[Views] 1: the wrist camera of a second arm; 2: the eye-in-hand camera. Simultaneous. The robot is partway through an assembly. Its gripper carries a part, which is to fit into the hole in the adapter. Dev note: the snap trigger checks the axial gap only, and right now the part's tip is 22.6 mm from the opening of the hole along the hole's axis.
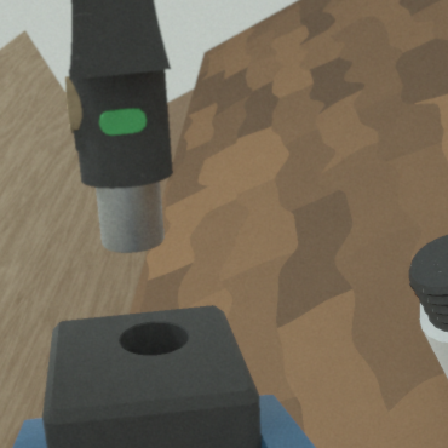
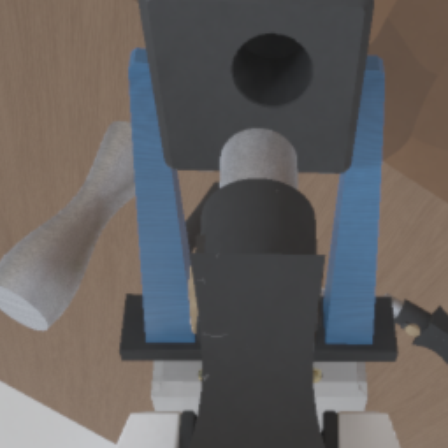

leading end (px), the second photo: [259, 158]
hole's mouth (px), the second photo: [272, 72]
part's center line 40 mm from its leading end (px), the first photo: [114, 46]
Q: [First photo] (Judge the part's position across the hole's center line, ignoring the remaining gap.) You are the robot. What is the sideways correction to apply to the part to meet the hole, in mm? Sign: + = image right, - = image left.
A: +3 mm
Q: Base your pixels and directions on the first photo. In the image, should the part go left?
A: No
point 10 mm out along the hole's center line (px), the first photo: [150, 295]
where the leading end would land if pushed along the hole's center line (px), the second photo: [259, 71]
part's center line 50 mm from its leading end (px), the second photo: [258, 414]
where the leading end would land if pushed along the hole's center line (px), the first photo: [142, 338]
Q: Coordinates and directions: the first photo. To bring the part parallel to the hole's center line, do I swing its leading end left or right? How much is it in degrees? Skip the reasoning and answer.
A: 0 deg
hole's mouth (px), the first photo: [154, 337]
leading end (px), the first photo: [133, 242]
